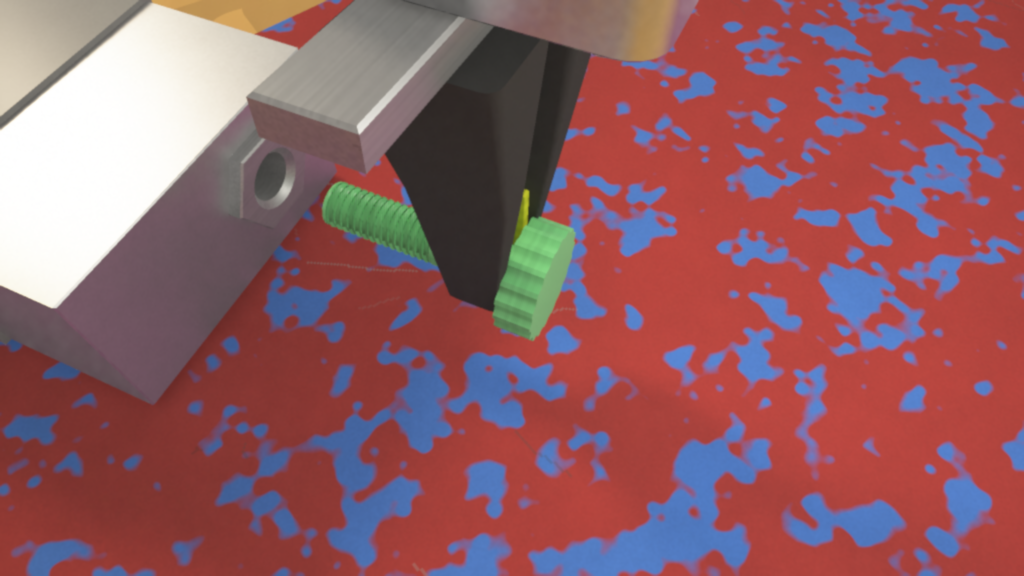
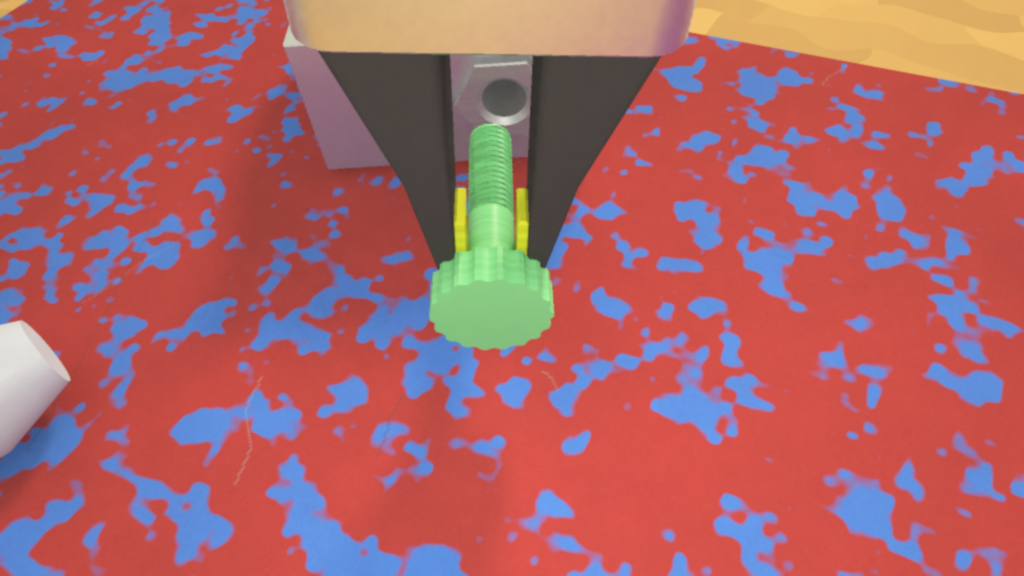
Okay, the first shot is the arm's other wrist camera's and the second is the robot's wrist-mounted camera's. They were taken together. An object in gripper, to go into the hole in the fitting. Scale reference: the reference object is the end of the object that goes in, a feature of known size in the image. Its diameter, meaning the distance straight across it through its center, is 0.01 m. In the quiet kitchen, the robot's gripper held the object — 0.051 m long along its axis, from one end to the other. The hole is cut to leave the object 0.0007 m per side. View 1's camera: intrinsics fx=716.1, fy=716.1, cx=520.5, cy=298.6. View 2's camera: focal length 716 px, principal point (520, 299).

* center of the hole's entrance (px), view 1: (275, 178)
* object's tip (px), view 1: (334, 202)
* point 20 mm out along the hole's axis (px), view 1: (351, 205)
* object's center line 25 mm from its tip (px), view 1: (438, 242)
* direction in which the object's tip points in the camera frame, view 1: [-0.91, -0.35, 0.20]
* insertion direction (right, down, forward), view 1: [-0.91, -0.34, 0.23]
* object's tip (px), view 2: (490, 139)
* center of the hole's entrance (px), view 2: (504, 102)
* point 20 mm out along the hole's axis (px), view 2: (505, 154)
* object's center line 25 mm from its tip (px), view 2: (490, 217)
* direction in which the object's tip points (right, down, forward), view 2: [-0.03, -0.81, 0.59]
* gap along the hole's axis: 18.6 mm
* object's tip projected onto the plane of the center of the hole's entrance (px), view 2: (490, 90)
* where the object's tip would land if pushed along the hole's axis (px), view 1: (262, 176)
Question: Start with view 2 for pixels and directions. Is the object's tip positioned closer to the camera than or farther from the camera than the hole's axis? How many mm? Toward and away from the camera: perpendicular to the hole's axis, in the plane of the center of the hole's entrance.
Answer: 3.5 mm closer
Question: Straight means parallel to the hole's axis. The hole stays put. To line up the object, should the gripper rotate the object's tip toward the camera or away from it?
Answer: Rotate the tip 1.7° away from the camera.
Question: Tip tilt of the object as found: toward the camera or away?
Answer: As found, the tip is tilted 1.7° toward the camera.
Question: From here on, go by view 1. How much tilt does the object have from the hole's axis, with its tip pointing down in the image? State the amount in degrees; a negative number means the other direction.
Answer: -0.8
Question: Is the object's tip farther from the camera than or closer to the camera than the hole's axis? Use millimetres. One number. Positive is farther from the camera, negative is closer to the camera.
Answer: -4.9
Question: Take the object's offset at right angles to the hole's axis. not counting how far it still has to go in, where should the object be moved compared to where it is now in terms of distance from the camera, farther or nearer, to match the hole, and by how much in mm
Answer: farther, 4.9 mm
